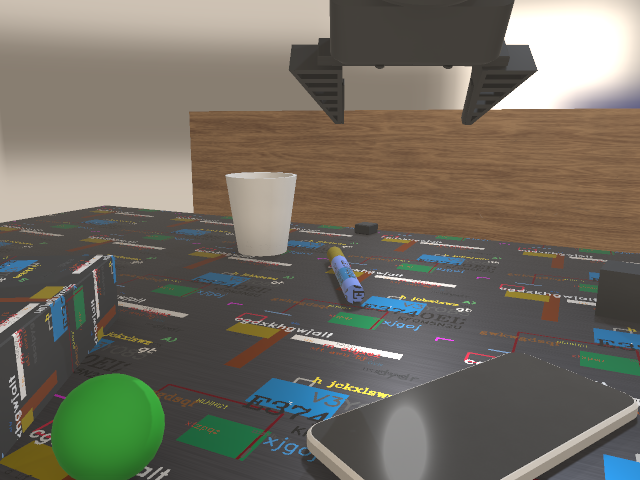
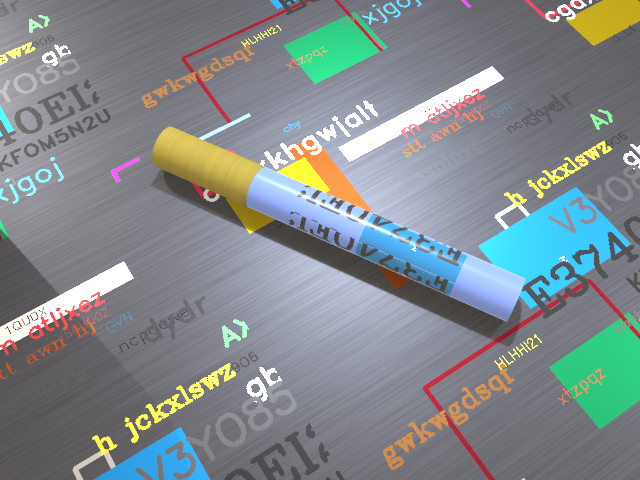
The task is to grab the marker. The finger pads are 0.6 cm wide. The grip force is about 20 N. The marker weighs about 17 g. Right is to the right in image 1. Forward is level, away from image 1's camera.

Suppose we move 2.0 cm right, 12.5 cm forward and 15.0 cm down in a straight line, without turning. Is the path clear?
No.
